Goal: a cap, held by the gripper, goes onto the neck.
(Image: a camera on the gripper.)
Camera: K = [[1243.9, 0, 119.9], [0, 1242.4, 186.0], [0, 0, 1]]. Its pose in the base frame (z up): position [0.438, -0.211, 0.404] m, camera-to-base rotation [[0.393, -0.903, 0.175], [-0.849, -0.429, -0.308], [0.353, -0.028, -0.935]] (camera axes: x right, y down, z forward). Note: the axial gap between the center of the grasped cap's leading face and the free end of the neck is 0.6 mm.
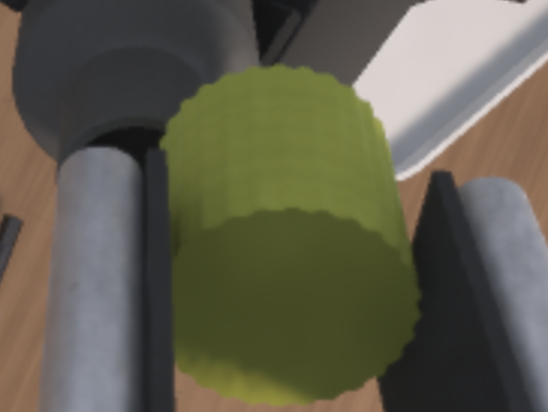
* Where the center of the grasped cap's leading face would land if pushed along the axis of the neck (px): x=272, y=159
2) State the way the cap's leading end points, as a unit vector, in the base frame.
[0.70, -0.03, -0.71]
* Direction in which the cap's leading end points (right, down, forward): [0.05, -0.60, 0.80]
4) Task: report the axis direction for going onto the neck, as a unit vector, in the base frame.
[0.69, 0.00, -0.73]
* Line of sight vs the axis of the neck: 37°
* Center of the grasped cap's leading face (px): x=272, y=163
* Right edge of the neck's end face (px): x=216, y=175
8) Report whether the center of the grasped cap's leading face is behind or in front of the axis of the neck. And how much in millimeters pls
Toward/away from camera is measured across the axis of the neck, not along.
In front, 1.4 mm
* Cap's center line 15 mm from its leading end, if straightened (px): x=287, y=261
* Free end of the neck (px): x=135, y=181
